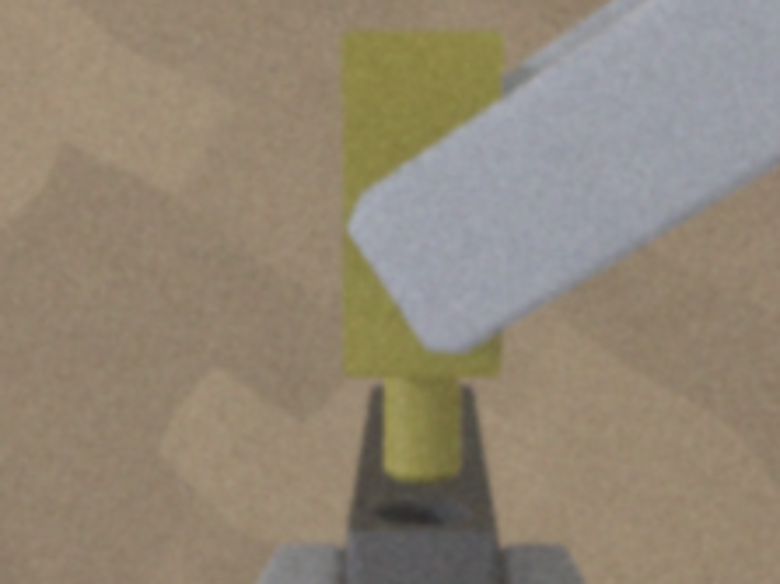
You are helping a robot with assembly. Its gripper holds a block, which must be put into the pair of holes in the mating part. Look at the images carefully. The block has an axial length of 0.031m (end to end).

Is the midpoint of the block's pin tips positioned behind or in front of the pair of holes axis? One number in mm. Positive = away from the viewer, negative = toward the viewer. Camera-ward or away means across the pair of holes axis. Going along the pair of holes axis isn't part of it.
0.0
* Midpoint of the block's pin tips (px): (422, 414)
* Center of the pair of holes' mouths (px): (422, 443)
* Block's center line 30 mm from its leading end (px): (422, 49)
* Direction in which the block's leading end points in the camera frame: [0.00, 1.00, 0.05]
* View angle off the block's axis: 79°
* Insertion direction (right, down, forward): [0.00, 1.00, 0.05]
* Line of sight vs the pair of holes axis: 78°
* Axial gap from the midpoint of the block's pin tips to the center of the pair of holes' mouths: 2.5 mm
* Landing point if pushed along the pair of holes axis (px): (422, 443)
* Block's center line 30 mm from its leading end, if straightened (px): (422, 49)
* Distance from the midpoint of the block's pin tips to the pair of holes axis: 0.0 mm
